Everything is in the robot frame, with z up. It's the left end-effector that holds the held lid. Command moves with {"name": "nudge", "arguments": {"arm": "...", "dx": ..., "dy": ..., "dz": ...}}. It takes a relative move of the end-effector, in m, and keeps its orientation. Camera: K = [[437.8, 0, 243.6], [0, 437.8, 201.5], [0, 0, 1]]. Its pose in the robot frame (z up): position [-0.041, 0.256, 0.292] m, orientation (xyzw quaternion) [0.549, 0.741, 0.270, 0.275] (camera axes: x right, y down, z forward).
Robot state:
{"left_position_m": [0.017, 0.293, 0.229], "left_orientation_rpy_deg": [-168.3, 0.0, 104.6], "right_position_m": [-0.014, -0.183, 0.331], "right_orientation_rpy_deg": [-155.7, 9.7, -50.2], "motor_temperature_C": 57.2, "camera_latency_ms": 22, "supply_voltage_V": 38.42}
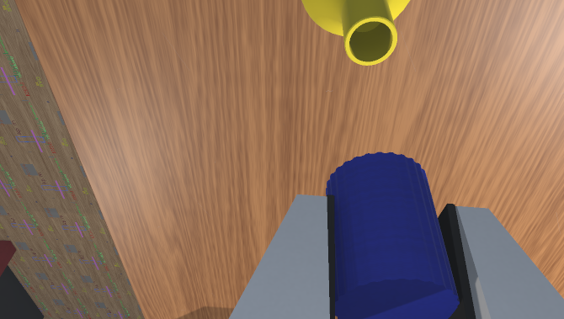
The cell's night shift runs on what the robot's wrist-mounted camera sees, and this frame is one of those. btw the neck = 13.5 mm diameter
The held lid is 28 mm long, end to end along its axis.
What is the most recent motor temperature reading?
57.2 C

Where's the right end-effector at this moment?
[-0.014, -0.183, 0.331]
